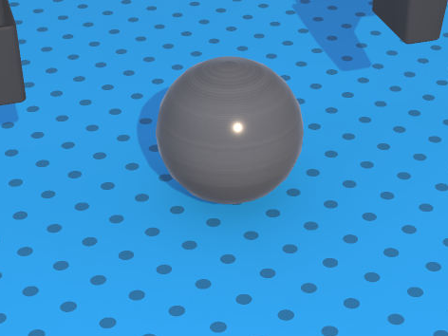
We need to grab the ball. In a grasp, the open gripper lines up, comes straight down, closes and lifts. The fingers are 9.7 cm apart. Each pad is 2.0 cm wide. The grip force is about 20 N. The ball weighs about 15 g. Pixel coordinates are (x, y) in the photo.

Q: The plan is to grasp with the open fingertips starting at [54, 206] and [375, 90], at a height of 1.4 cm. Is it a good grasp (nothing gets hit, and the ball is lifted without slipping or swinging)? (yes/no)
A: yes
